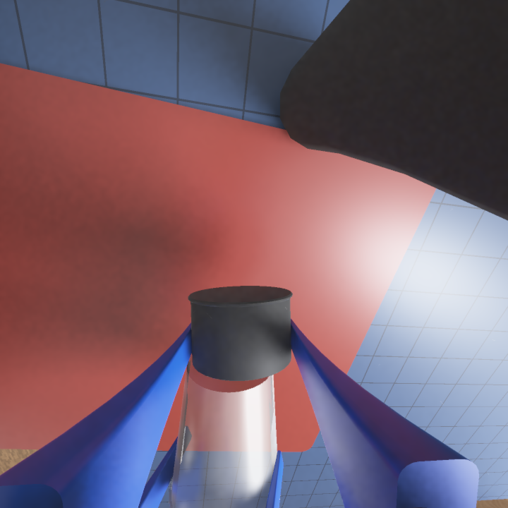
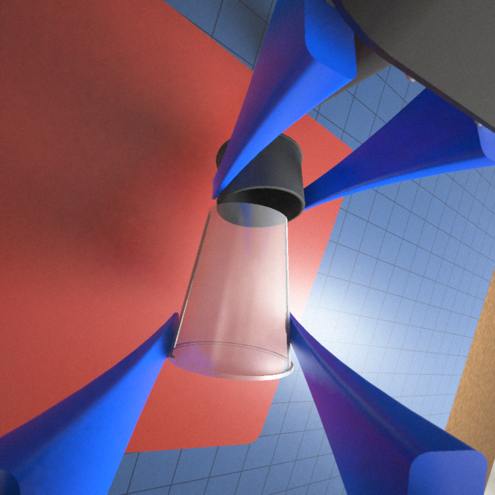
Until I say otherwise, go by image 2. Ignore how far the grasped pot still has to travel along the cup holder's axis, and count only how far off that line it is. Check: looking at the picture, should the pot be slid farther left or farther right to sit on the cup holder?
Farther right
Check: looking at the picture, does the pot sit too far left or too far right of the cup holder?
Too far left
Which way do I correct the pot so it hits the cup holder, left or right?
right
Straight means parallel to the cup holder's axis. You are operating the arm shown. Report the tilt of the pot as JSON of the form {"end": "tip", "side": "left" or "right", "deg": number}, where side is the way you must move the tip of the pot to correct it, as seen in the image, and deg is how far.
{"end": "tip", "side": "left", "deg": 8}
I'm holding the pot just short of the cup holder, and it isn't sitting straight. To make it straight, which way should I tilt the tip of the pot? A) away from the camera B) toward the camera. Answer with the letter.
A
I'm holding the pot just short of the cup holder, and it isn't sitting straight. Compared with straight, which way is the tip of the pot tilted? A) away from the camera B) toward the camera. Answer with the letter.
B
